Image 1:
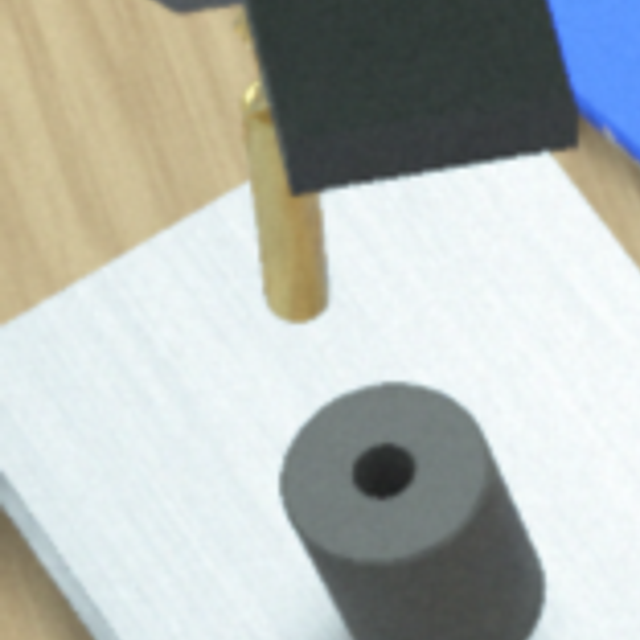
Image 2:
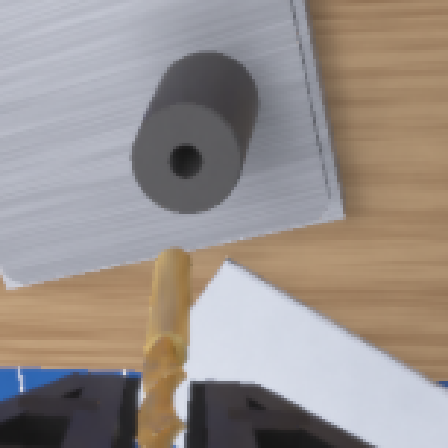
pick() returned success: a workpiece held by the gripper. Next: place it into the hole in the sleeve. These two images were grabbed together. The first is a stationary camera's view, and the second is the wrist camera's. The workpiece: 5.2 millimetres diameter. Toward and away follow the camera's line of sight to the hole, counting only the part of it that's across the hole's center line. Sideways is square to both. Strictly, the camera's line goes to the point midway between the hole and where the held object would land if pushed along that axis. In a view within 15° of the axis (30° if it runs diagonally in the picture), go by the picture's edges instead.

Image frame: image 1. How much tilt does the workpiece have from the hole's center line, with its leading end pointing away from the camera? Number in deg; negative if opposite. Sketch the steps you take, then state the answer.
Leading end at [297, 297]
20 mm back along its center line: [284, 178]
If it were straight, that would be at [230, 161]
The difference has a component of 33.9 px towards the camera
At about 11.11 px/mm, that's 33.9 / 11.11 = 3.1 mm
Its tail end leans asin(3.1 / 20) = 9° that way, so its leading end points away from the camera
So: 9
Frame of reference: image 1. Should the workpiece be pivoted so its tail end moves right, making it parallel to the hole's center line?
no
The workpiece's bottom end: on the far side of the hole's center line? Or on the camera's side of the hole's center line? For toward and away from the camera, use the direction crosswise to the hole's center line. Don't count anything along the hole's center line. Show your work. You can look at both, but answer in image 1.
Image 1: leading end at [297, 297], hole at [384, 471]
Image 2: leading end at [173, 264], hole at [185, 161]
Let g be the gap along the axis, d the offset away from image 1's camera, and s the offset to the right in image 1
s ≈ 0.0 mm
In image 1 it looks 15.1 mm out along the axis: 0.53 g + 0.85 d = 15.1
In image 2 it looks 3.3 mm across the axis (right is positive): -0.9 d - 0.44 s = 3.3
Solving: g = 34.4 mm, d = -3.7 mm
So: camera's side
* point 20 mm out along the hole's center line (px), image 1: [325, 352]
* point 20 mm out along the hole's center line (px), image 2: [165, 219]
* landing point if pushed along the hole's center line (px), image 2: [208, 159]
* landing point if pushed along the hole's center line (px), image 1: [399, 504]
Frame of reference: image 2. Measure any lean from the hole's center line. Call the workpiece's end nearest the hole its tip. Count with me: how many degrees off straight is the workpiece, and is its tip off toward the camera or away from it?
12 degrees, away from the camera.
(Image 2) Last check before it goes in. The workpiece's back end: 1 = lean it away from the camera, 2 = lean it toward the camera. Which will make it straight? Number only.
1
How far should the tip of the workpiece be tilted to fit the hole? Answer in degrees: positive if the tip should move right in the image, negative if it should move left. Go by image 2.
+4°
